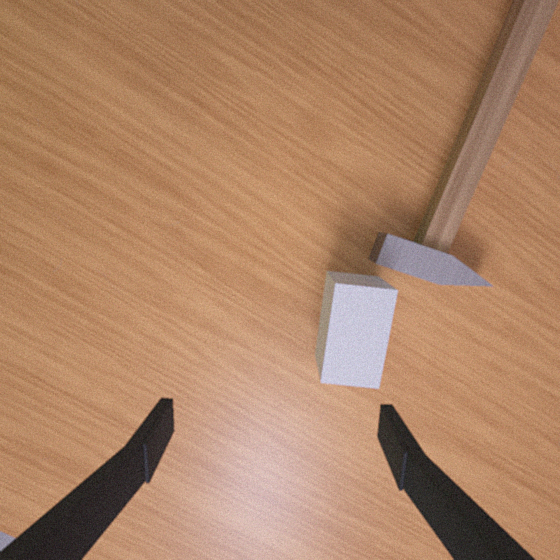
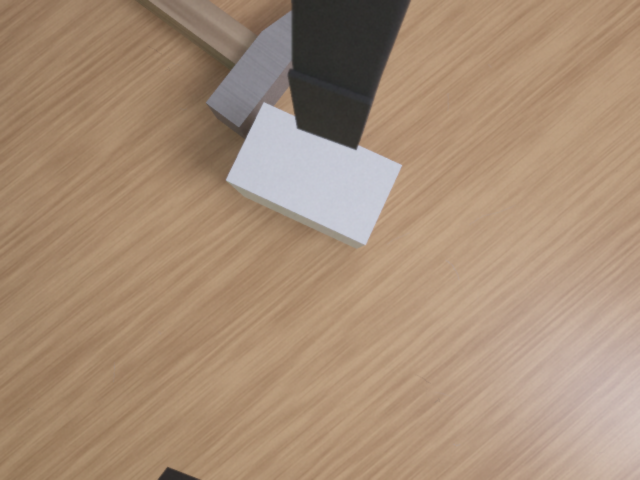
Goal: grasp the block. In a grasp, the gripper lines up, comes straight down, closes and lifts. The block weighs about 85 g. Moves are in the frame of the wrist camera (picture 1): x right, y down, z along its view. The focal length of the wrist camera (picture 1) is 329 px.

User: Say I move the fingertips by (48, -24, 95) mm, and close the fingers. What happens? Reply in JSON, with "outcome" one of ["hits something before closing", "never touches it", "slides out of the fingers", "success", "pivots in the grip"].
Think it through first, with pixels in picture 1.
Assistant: Open fingertips: (287, 323) and (406, 327)
Their height above the table: 11 mm
Way in: clear.
The fingers overlap it by 28 mm from their tips.
Width at the pads: 37 mm
Once gripped, the pads press on it about 5° from head-on.
Weight: about 85 g
Center of mass: (351, 326), 3 mm horizontally from the middle of where it's gripped
The pads can hold that.
Answer: {"outcome": "success"}

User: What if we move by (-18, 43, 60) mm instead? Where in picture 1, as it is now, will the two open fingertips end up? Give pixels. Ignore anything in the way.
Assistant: (176, 445) and (317, 449)

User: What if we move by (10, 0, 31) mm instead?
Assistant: (213, 389) and (379, 394)
